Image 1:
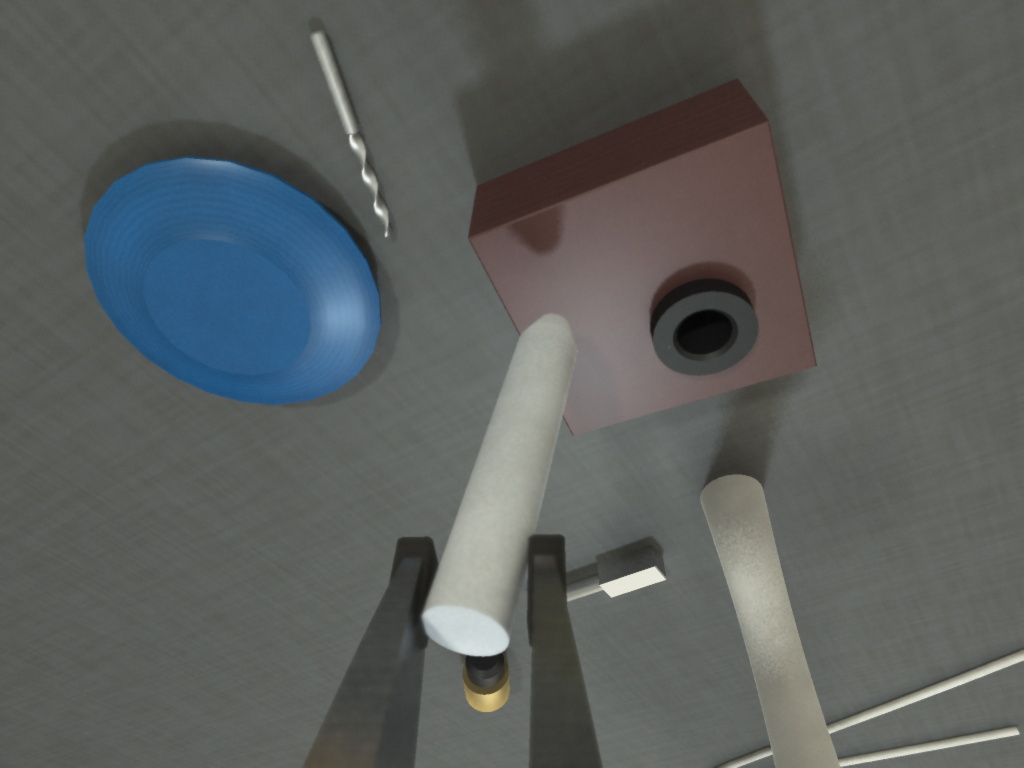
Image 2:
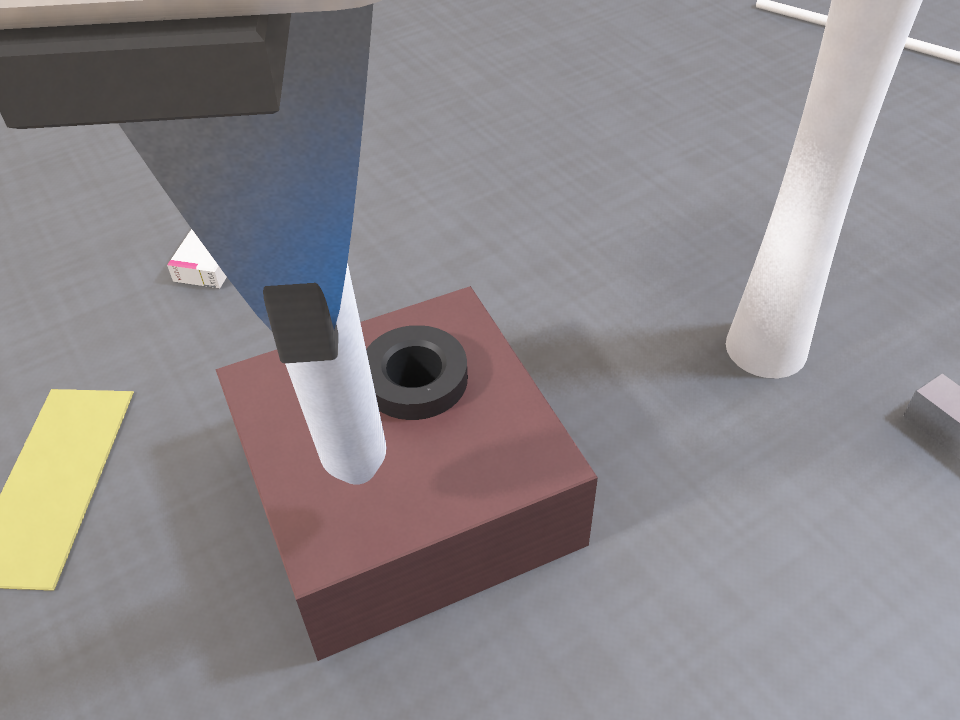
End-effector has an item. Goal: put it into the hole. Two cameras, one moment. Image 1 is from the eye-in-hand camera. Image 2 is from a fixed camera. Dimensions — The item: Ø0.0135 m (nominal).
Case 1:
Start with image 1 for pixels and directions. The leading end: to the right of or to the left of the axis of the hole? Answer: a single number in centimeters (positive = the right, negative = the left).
-3.5
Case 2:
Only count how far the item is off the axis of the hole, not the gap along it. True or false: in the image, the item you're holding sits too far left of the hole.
True
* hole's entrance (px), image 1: (705, 335)
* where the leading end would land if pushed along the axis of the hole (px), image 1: (552, 301)
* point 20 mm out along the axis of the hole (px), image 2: (407, 305)
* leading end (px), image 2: (357, 467)
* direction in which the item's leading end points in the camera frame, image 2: [0.01, 0.53, 0.85]
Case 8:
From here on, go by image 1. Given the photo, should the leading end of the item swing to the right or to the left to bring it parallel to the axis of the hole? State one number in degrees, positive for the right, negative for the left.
-10
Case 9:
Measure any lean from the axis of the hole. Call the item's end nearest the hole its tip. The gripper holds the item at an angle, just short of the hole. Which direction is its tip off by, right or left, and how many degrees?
Right, 10 degrees
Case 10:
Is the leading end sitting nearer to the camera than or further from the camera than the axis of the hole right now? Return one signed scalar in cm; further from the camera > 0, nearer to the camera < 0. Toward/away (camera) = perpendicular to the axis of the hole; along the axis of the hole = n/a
-1.9
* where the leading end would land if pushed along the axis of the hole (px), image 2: (363, 496)
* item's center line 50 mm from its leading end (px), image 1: (506, 489)
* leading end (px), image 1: (553, 327)
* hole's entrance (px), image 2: (413, 363)
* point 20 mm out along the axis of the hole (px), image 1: (721, 386)
